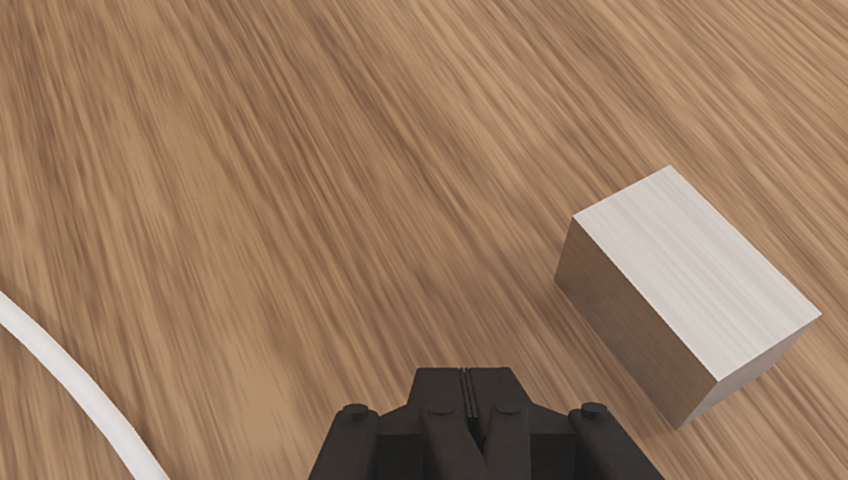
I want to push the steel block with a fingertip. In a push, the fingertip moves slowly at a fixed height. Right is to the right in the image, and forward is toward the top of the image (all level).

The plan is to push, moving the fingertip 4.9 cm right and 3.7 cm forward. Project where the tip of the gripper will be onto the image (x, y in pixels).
(655, 269)

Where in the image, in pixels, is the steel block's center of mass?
(672, 295)

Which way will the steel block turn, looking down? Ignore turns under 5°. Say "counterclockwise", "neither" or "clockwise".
clockwise

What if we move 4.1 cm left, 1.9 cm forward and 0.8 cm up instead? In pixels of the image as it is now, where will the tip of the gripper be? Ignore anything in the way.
(280, 317)
